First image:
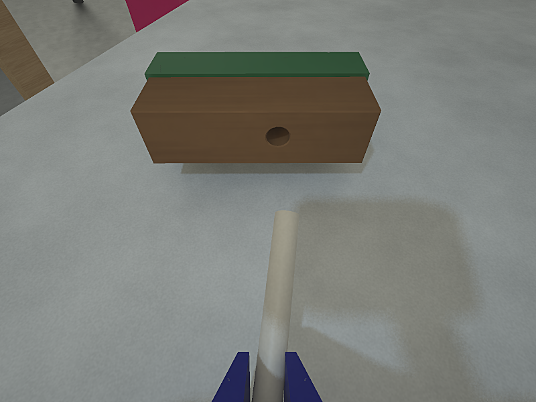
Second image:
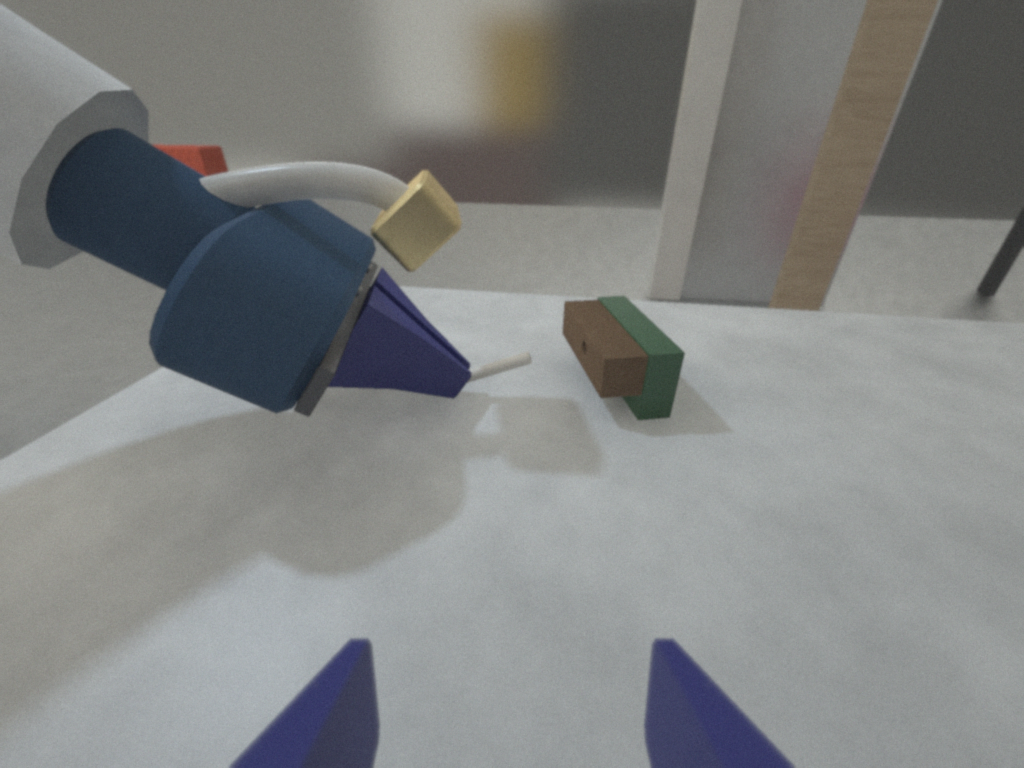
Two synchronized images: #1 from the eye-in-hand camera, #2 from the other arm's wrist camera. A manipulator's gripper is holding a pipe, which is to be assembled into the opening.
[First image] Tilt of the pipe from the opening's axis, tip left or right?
Right

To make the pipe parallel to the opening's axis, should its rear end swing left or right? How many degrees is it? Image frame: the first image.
Right, 9.0°

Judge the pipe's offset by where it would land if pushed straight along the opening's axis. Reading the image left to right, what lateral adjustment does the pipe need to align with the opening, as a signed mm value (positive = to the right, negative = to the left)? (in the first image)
-1.4 mm

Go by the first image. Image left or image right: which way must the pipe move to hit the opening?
Image left

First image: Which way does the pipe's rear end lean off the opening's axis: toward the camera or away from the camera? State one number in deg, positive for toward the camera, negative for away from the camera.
-18.6

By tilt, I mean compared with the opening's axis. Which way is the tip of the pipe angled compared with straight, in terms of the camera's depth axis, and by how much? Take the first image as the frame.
Toward the camera, 18.6°

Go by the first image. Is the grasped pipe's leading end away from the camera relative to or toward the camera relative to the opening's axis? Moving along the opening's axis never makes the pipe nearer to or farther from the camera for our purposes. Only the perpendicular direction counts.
Away

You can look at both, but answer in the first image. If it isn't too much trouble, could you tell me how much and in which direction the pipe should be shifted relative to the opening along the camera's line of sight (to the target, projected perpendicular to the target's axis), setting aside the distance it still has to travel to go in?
2.6 mm toward the camera
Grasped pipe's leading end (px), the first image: [287, 214]
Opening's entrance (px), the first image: [278, 137]
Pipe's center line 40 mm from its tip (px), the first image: [268, 388]
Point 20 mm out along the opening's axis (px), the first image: [280, 181]
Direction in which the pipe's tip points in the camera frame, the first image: [0.13, -0.93, 0.34]
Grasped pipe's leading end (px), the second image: [530, 357]
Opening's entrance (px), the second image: [583, 348]
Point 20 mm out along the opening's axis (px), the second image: [547, 350]
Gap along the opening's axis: 29.6 mm
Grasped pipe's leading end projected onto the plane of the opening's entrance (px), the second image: [584, 353]
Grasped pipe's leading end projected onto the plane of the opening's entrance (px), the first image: [282, 143]

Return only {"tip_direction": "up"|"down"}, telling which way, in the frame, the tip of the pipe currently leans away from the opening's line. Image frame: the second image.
{"tip_direction": "up"}

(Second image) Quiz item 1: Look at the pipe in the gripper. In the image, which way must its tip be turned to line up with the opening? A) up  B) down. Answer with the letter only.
B
